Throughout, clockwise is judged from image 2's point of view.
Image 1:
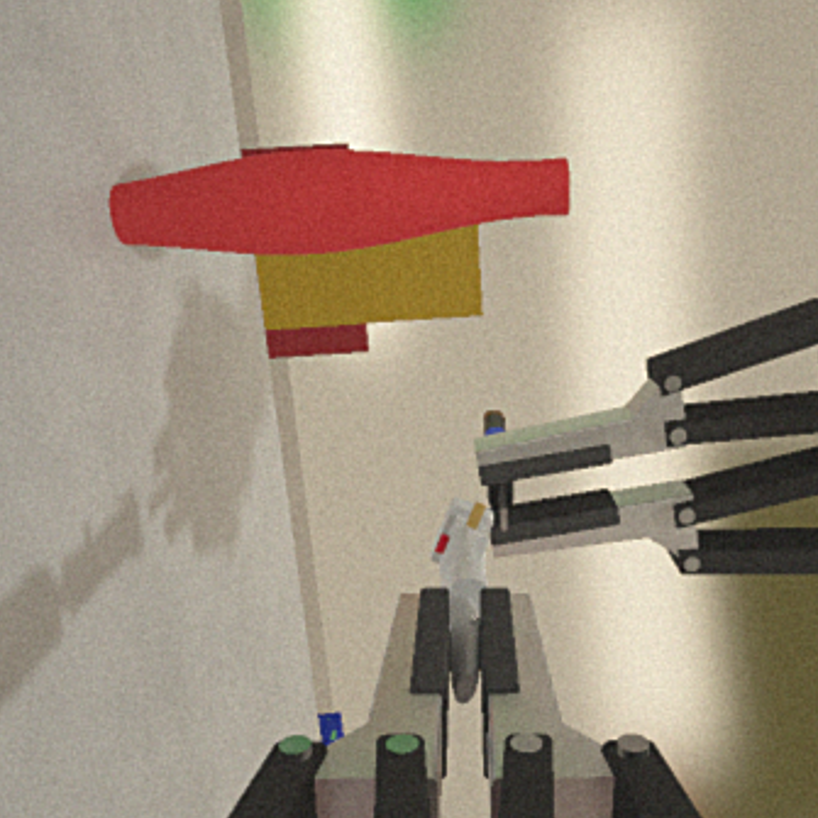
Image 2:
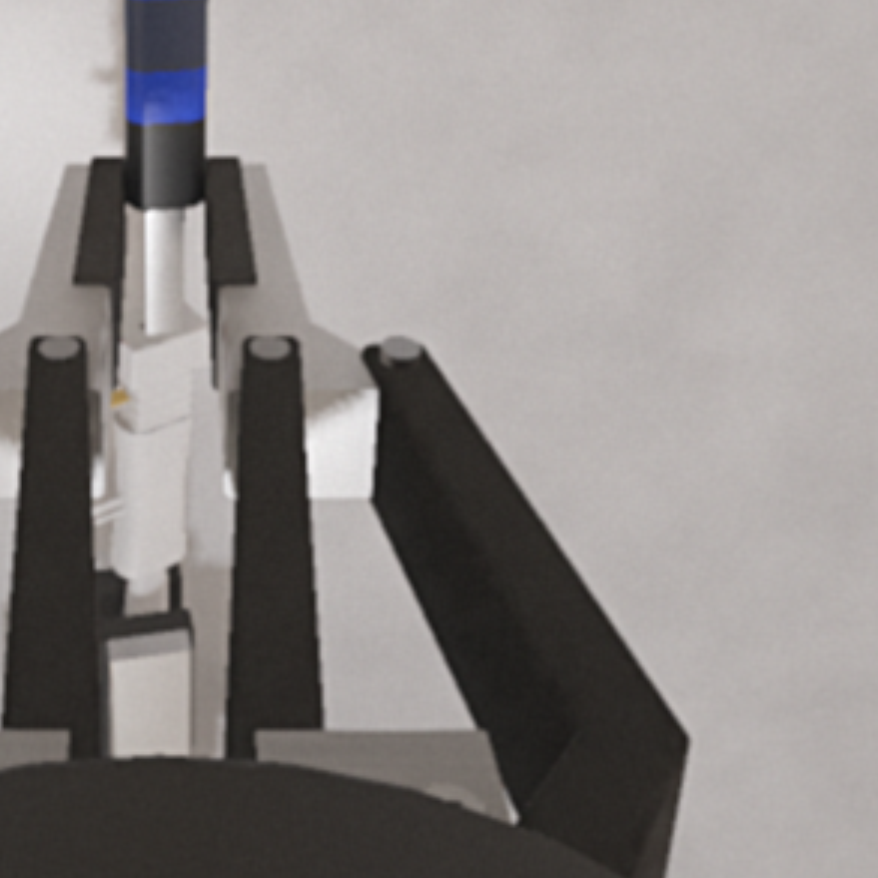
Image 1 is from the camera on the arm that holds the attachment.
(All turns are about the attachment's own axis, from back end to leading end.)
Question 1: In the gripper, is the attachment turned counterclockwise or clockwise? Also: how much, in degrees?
22 deg counterclockwise
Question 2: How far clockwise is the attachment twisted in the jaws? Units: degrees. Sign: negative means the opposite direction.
-22
